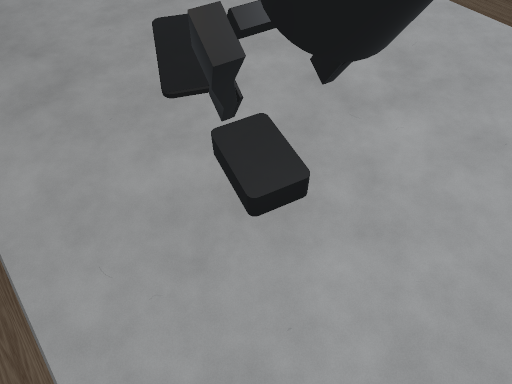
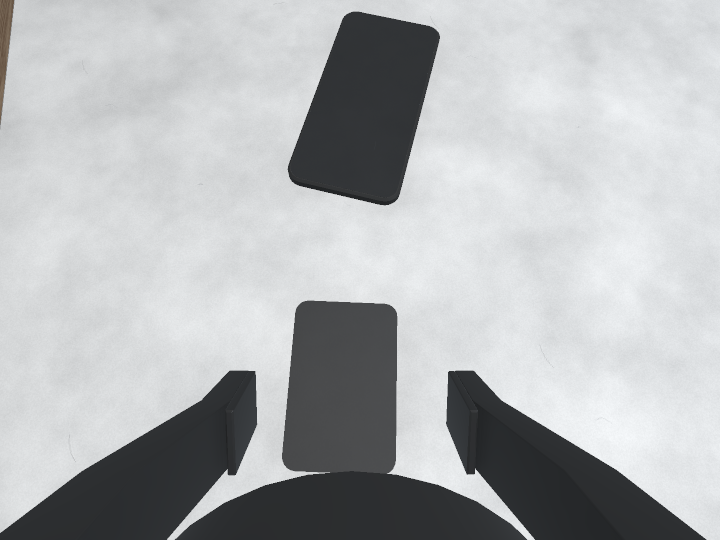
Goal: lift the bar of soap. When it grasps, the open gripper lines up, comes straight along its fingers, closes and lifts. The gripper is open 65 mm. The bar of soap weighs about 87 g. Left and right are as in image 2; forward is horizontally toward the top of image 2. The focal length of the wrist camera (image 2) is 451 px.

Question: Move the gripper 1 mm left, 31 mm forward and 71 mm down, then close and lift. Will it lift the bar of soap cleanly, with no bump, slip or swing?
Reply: Yes.

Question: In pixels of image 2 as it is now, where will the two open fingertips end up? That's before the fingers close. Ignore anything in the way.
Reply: (286, 348) and (413, 349)

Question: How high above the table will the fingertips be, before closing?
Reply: 24 mm
